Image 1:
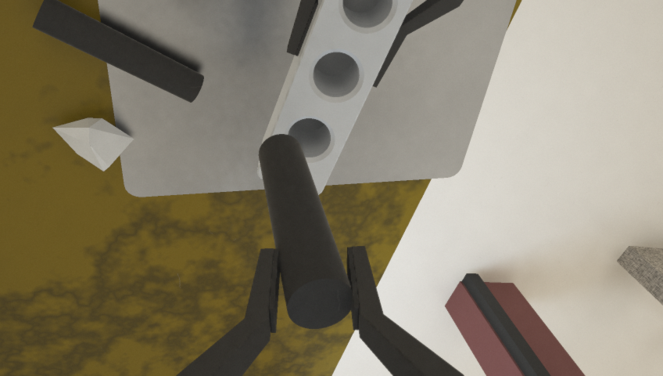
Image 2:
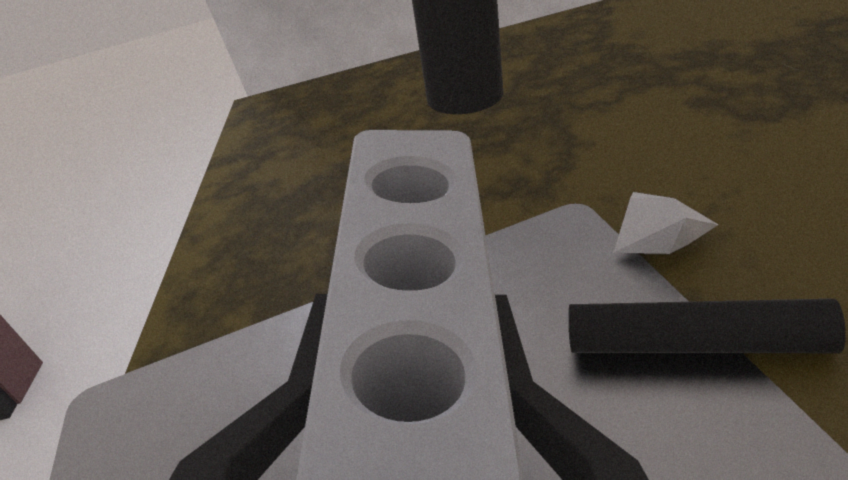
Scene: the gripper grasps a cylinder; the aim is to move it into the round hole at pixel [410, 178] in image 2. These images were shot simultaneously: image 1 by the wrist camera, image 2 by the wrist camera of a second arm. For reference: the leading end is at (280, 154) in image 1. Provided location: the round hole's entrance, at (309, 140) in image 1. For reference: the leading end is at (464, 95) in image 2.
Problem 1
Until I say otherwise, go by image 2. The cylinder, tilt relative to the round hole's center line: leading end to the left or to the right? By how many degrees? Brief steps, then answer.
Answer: Leading end at (464, 95)
20 mm back along its center line: (456, 17)
If it were straight, that would be at (469, 15)
The difference has a component of 13.1 px to the left
At about 4.26 px/mm, that's 13.1 / 4.26 = 3.1 mm
Its back end leans asin(3.1 / 20) = 9° that way, so its leading end points to the right
Answer: right, 9°
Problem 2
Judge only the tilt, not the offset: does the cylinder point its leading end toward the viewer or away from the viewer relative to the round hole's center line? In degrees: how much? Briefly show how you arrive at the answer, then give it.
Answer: If it were straight, the cylinder would be seen about 67° from end-on
It's seen about 63° from end-on
Its back end leans 67 - 63 = 4° toward the viewer, so its leading end points away from the viewer
Answer: away, 4°
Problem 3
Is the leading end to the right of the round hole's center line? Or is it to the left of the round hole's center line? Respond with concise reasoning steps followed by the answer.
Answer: Leading end at (464, 95), round hole at (410, 178)
Gap along the axis ≈ 24.5 mm
Pushed straight in, it lands at (460, 178)
Its miss has a component of 49.7 px to the right
Scale that way ≈ 3.6 px/mm
Offset = 49.7 / 3.6 = 13.8 mm
Answer: right
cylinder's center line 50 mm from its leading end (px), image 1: (297, 218)
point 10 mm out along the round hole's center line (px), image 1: (309, 149)
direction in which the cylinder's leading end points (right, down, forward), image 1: [-0.21, -0.52, 0.83]
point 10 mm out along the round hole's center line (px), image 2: (410, 145)
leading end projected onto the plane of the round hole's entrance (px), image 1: (282, 130)
